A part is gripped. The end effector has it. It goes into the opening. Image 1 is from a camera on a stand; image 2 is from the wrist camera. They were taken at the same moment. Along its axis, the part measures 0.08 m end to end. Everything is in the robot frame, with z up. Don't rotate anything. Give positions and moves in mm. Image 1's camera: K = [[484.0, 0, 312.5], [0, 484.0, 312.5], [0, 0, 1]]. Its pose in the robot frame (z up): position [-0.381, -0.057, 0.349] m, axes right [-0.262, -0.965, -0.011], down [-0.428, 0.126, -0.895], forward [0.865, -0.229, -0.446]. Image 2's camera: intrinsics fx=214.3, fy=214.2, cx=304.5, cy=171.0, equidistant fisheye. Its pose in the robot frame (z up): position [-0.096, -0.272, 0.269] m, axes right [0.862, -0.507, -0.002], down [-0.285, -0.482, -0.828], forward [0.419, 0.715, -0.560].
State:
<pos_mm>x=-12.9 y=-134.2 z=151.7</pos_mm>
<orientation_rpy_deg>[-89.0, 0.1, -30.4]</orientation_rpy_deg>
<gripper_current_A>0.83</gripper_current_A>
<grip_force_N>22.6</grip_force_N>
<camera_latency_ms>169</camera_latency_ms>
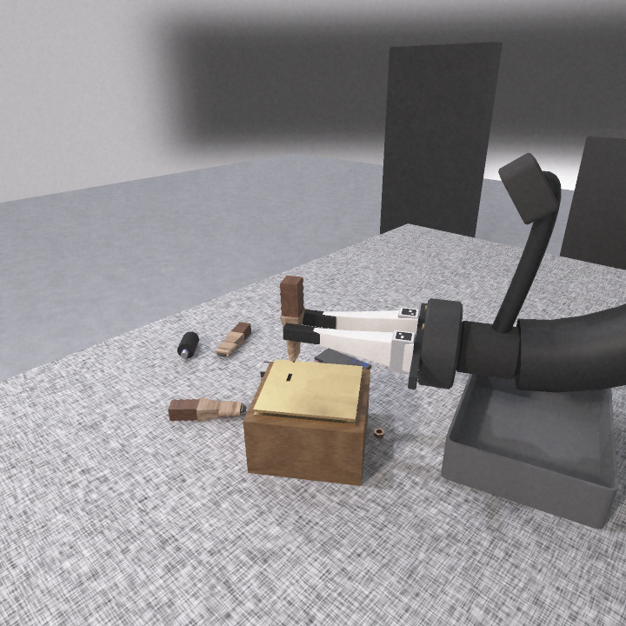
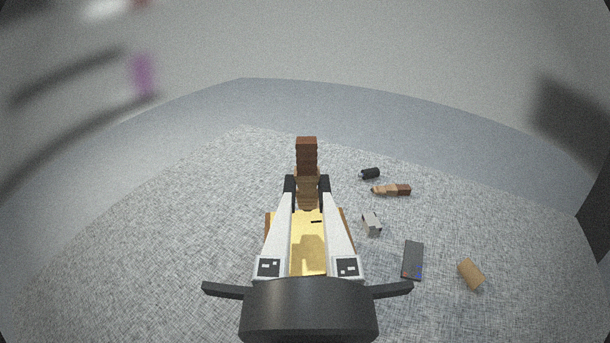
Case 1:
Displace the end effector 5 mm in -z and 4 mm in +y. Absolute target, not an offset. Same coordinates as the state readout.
x=-12.9 y=-130.2 z=146.7
